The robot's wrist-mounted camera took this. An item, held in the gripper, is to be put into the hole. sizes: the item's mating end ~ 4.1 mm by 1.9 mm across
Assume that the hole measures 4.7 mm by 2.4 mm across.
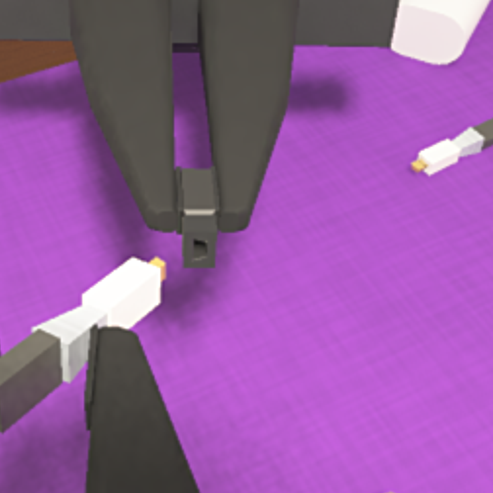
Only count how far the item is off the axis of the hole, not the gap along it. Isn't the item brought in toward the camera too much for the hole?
Yes
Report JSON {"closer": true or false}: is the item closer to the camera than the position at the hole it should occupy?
{"closer": true}
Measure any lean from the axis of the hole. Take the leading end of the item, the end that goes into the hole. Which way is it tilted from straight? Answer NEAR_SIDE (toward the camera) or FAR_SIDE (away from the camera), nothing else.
FAR_SIDE
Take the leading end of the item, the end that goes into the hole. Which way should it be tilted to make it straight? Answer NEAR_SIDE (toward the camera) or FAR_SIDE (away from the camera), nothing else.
NEAR_SIDE
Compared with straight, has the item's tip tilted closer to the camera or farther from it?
Farther from the camera.
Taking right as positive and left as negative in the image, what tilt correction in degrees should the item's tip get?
-34°
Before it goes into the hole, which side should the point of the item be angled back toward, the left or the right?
It should be angled back toward the left.
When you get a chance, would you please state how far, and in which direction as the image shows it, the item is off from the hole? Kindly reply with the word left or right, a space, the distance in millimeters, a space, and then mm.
left 7.2 mm
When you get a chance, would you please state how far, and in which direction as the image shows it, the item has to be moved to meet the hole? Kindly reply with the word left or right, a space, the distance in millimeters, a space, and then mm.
right 7.2 mm
